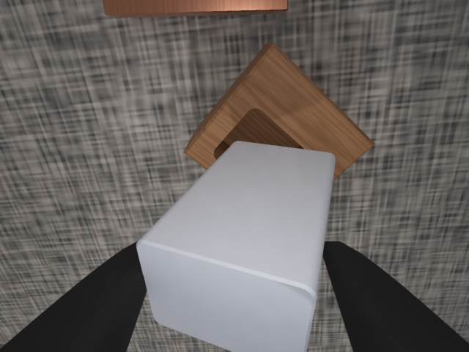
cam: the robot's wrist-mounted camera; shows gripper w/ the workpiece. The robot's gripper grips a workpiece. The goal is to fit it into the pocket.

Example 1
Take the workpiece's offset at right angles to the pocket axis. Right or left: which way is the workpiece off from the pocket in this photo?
It's off to the right.

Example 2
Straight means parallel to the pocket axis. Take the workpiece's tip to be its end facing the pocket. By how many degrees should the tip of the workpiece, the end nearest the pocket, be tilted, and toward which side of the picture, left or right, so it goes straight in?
19.3° to the left

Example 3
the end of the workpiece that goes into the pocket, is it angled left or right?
right

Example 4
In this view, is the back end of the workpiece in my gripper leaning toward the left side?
Yes

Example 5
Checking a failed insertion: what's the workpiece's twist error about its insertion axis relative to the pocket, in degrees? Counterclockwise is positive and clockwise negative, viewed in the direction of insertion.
40.7°

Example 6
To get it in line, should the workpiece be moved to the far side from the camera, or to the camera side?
To the far side from the camera, 1.2 mm.
